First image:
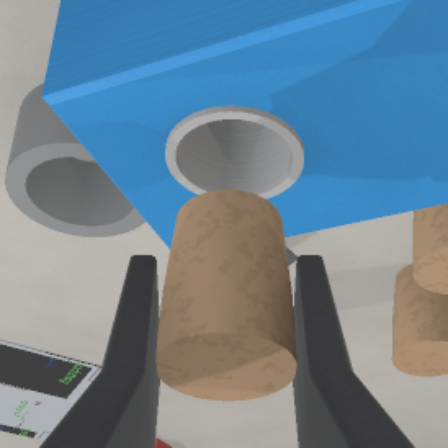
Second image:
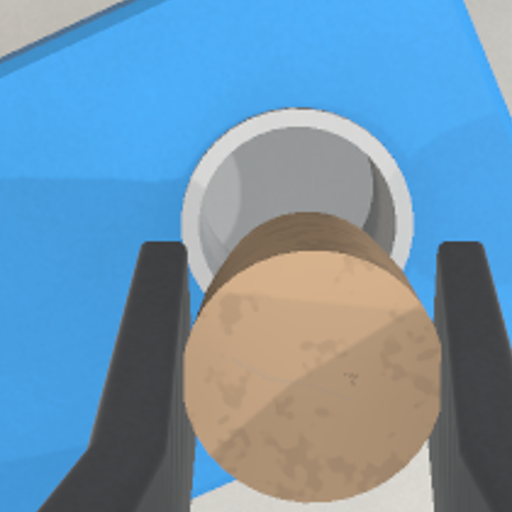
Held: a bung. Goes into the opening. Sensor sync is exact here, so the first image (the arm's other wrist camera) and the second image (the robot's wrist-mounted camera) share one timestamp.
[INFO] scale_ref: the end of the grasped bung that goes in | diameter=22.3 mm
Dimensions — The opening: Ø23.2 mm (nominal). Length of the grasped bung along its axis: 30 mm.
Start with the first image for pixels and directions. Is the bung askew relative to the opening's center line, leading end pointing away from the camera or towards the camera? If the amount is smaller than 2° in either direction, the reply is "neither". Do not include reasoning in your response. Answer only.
neither
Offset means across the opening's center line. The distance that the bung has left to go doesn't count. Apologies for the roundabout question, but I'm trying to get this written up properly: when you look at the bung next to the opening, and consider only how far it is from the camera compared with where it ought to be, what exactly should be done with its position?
Move it farther from the camera
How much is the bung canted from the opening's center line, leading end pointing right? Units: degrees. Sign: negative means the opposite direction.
-2
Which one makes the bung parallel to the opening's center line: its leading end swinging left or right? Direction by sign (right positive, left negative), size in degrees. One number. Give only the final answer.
+2
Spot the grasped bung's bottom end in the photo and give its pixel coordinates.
(229, 223)
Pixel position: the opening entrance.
(234, 160)
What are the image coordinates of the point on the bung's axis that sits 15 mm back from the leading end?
(227, 292)
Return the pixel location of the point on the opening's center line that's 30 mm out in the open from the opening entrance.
(226, 290)
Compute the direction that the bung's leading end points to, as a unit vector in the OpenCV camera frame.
[0.02, -0.86, 0.51]
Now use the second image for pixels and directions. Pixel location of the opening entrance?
(297, 225)
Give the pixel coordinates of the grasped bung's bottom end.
(307, 300)
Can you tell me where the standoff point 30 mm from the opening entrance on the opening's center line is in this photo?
(311, 277)
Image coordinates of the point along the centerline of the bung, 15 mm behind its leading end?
(310, 336)
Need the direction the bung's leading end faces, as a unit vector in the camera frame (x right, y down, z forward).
[-0.02, -0.29, 0.96]
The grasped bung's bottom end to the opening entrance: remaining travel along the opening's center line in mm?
18.8 mm
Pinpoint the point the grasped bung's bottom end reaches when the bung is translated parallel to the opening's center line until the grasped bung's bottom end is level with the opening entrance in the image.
(298, 266)
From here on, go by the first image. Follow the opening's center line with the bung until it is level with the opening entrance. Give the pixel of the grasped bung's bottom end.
(234, 143)
